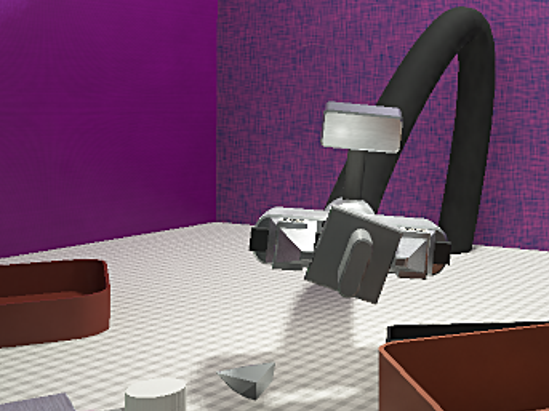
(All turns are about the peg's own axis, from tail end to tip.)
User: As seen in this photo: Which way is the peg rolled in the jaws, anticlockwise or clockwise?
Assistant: Clockwise

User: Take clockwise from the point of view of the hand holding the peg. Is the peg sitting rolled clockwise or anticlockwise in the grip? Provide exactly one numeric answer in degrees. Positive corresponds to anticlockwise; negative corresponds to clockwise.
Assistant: 15

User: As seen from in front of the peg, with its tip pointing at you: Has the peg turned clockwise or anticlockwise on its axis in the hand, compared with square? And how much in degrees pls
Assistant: Clockwise, 15°
